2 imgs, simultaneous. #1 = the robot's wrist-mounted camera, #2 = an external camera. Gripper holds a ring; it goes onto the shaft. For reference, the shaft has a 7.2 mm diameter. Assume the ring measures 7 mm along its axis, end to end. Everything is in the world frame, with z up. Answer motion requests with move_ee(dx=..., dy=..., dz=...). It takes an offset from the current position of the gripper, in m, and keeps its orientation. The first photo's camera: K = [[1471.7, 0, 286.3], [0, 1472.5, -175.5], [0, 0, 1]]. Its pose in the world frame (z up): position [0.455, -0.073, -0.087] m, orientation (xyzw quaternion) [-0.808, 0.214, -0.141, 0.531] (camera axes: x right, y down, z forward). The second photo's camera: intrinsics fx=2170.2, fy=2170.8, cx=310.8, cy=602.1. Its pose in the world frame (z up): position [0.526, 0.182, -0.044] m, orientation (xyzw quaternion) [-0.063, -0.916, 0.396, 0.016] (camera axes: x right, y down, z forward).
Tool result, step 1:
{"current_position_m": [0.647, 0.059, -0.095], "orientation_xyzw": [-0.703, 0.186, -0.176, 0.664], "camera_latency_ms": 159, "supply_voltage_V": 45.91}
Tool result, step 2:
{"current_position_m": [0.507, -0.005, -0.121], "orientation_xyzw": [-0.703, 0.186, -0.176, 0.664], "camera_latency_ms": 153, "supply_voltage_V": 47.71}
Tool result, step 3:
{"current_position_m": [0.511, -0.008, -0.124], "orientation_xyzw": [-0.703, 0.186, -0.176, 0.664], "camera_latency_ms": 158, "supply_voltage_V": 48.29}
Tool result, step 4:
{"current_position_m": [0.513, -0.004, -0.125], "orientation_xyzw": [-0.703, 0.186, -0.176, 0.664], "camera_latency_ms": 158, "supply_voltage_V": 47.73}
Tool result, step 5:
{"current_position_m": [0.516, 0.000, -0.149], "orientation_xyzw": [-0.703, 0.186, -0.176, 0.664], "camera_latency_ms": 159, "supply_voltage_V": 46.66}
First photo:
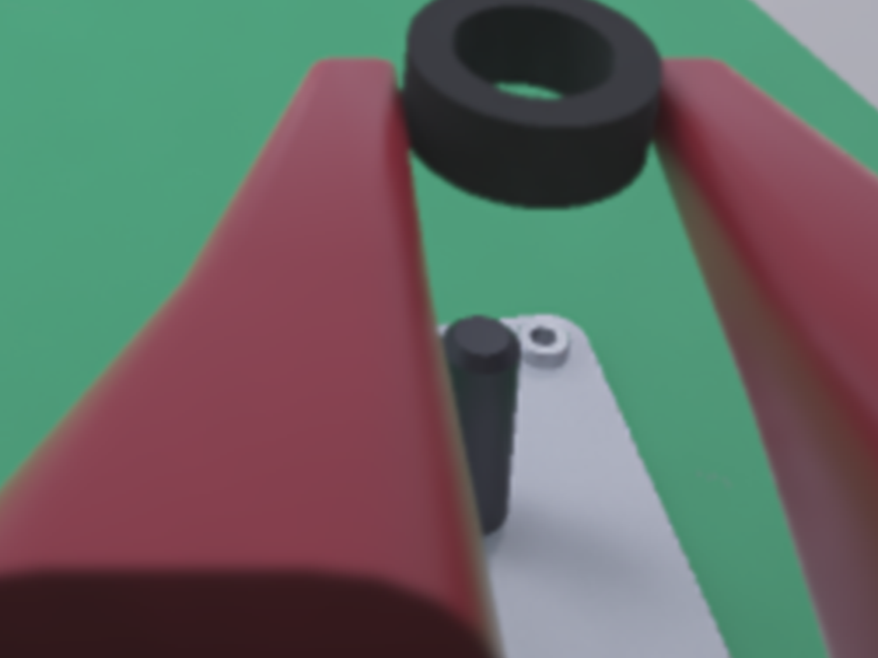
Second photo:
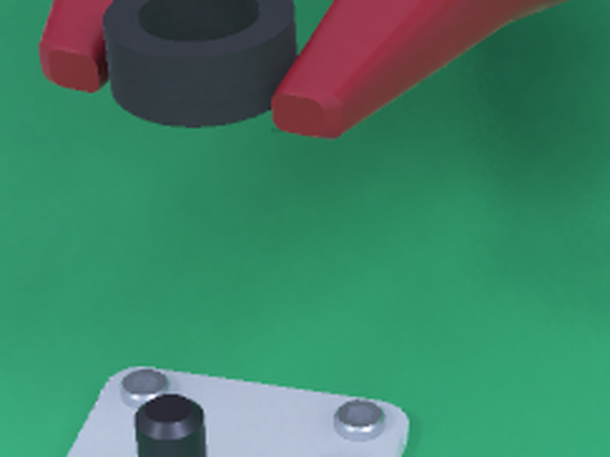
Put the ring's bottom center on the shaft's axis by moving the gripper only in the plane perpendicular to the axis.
move_ee(dx=0.006, dy=0.011, dz=0.000)

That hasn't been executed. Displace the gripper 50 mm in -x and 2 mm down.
move_ee(dx=-0.050, dy=0.000, dz=-0.002)
